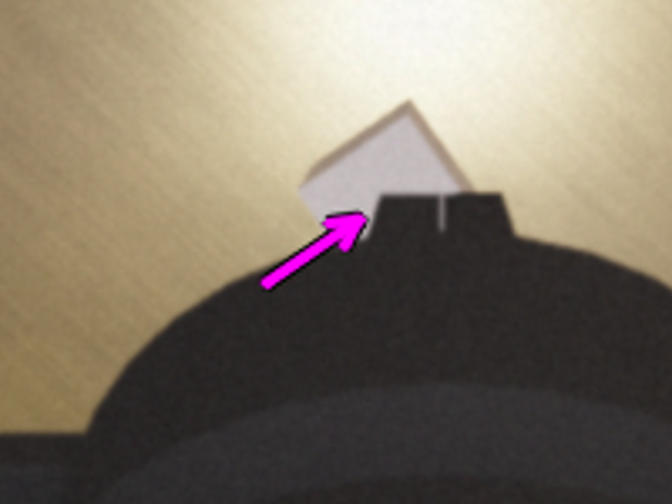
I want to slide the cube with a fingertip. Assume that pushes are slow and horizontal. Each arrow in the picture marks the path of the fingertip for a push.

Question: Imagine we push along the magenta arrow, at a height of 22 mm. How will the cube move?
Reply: It slides along with almost no turn.

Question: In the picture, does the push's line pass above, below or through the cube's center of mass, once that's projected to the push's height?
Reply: Through it
